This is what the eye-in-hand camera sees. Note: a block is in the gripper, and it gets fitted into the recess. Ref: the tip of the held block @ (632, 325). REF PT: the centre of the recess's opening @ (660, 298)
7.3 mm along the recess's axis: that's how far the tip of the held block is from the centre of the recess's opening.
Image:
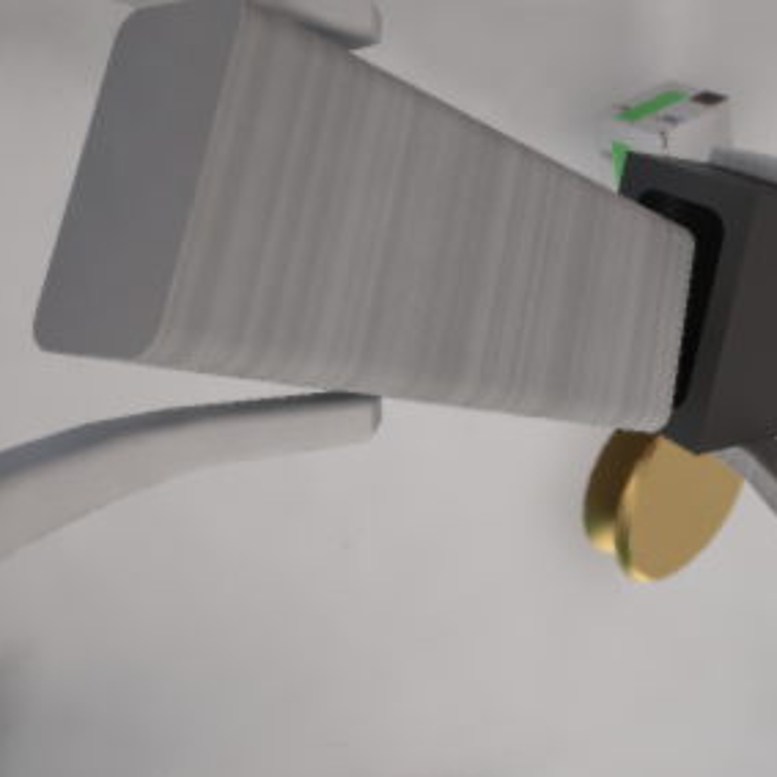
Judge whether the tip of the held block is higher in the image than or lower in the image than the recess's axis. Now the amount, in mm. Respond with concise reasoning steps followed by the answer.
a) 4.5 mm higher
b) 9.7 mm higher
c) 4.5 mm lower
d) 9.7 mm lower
Tip at (632, 325), recess at (660, 298)
Gap along the axis ≈ 7.3 mm
Pushed straight in, it lands at (663, 324)
Its miss has a component of 25.9 px toward the bottom of the picture
Scale that way ≈ 5.77 px/mm
Offset = 25.9 / 5.77 = 4.5 mm
So: c

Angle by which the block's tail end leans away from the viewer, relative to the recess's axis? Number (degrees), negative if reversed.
-11

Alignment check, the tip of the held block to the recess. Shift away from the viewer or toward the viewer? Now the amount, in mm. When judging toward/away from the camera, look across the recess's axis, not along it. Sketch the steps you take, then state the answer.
Tip at (632, 325), recess at (660, 298)
Gap along the axis ≈ 7.3 mm
Pushed straight in, it lands at (663, 324)
Its miss has a component of 2.3 px toward the viewer
Scale that way ≈ 4.18 px/mm
Offset = 2.3 / 4.18 = 0.6 mm
So: 0.6 mm away

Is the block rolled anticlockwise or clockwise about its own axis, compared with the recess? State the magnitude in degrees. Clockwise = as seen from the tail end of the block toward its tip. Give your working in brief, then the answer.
Across its tip, its midline runs from (617, 428) to (647, 228)
Matched to the recess, that would run from (593, 420) to (671, 232)
So it's rolled about 17° anticlockwise
So: 17° anticlockwise

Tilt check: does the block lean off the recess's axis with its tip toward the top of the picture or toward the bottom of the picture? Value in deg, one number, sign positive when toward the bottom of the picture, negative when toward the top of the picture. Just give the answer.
+13

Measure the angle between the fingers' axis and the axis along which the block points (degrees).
17

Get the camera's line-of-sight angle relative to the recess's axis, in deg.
44

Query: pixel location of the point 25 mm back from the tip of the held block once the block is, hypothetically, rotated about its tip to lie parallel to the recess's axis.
(506, 334)
